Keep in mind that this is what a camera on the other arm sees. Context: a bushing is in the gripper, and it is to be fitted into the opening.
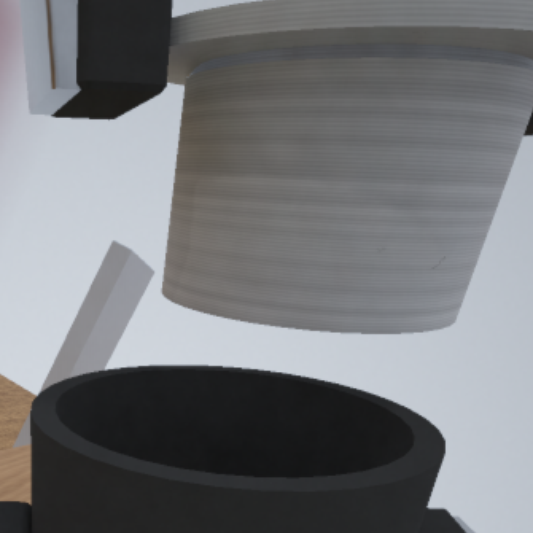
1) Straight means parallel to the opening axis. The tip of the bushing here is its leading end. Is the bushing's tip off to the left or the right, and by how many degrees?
The left, 2°

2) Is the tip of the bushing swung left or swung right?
It's swung left.

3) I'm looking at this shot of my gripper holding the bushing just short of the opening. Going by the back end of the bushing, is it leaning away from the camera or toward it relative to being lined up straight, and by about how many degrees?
Toward the camera, 3°

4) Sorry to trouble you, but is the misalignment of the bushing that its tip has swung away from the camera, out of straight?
Yes

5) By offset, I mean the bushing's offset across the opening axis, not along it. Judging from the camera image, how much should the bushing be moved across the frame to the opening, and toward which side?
7 mm toward the left

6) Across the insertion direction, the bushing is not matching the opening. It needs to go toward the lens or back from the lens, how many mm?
Toward the lens, 15 mm.
